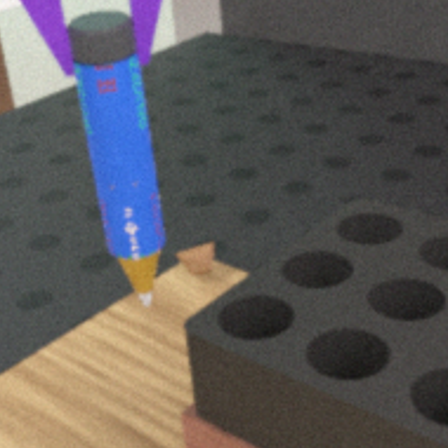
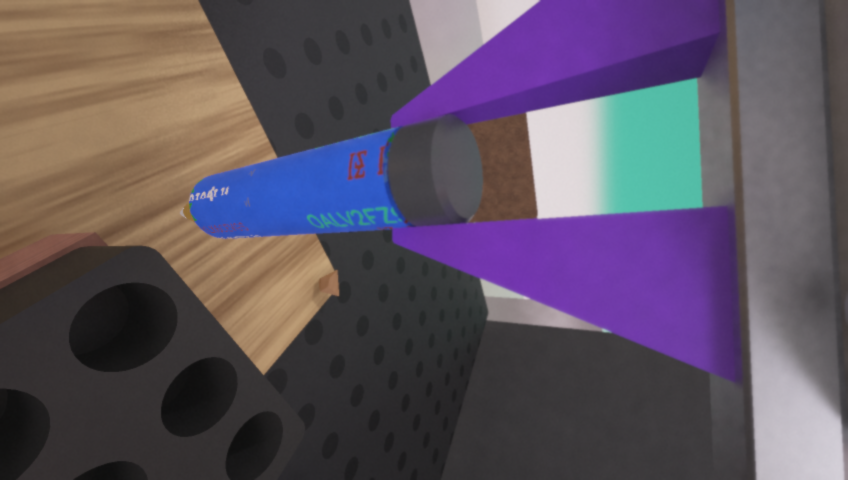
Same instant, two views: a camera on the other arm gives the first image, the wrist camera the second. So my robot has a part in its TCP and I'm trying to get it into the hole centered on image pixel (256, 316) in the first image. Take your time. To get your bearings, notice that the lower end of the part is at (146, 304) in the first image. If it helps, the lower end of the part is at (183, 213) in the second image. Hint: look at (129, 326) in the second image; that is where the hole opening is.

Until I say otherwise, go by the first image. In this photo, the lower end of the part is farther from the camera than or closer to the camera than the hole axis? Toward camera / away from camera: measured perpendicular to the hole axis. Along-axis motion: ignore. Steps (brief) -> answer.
The first image: leading end at (146, 304), hole at (256, 316)
The second image: leading end at (183, 213), hole at (129, 326)
Let g be the gap along the axis, d the offset away from the first image's camera, and s the offset to the right in the first image
s ≈ -33.6 mm
In the first image it looks 6.6 mm out along the axis: 0.82 g + 0.57 d + 0.04 s = 6.6
In the second image it looks -1.7 mm out along the axis: 0.4 g + 0.87 d + 0.27 s = -1.7
Solving: g = 5.6 mm, d = 5.9 mm
=> Farther
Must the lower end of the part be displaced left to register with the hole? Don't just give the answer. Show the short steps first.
Leading end at (146, 304), hole at (256, 316)
Gap along the axis ≈ 6.0 mm
Pushed straight in, it lands at (149, 320)
Its miss has a component of 106.3 px left
Scale that way ≈ 3.16 px/mm
Offset = 106.3 / 3.16 = 33.6 mm
=> No
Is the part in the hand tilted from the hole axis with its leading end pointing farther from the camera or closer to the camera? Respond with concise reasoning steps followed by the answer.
If it were straight, the part would be seen about 57° from end-on
It's seen about 52° from end-on
Its back end leans 57 - 52 = 5° closer to the camera, so its leading end points farther from the camera
=> Farther
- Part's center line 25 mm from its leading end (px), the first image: (135, 239)
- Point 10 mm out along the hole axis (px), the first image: (253, 290)
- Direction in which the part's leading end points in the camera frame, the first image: [0.08, 0.84, 0.53]
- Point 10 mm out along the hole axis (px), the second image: (148, 330)
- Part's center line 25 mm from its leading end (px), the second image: (227, 206)
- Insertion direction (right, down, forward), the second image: [-0.89, 0.01, 0.45]
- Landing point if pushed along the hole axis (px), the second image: (172, 214)
